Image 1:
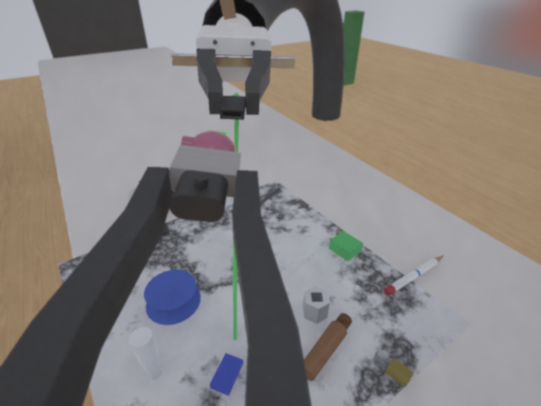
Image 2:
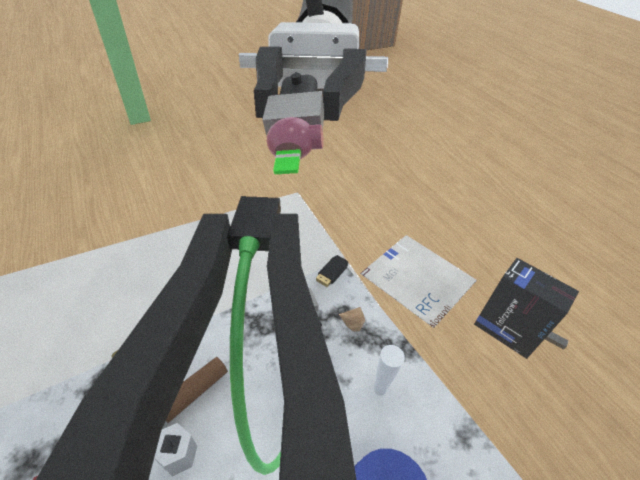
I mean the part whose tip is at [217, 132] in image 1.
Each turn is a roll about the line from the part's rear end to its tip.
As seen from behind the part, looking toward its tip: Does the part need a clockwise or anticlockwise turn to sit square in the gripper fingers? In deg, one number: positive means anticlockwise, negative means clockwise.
7
